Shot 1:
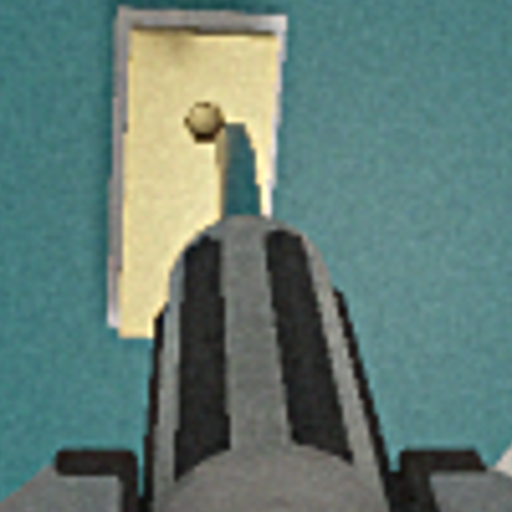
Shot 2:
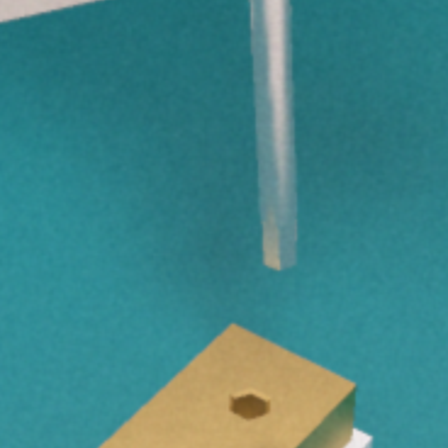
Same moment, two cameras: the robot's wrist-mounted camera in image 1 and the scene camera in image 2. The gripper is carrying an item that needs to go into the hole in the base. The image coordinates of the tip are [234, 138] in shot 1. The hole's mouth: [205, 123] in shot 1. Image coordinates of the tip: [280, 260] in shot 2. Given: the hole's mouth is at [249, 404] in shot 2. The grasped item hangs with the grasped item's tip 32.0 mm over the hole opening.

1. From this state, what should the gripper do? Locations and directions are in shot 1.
Tilt the item's back end 3 degrees right and 3 degrees up in the image, pivoting on its tip. Turn it 2 degrees clockwise, as seen from its back end. Move the item 0.0029 m left and 0.0031 m down in the image. Then push it straight in.
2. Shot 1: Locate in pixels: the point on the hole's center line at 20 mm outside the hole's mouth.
[211, 143]
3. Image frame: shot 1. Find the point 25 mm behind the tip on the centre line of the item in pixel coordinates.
[237, 180]
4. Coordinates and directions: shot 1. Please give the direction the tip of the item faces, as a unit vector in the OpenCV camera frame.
[0.03, -0.46, 0.89]
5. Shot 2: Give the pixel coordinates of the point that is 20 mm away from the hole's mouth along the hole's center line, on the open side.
[253, 317]
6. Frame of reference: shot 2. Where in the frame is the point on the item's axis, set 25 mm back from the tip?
[275, 141]
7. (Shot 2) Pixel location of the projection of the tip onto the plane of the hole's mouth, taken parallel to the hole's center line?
[273, 400]
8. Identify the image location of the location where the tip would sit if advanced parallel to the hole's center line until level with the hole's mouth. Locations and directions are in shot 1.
[221, 106]
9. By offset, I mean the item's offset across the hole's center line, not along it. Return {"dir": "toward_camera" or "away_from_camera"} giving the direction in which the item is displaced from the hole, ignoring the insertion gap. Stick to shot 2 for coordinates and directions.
{"dir": "away_from_camera"}
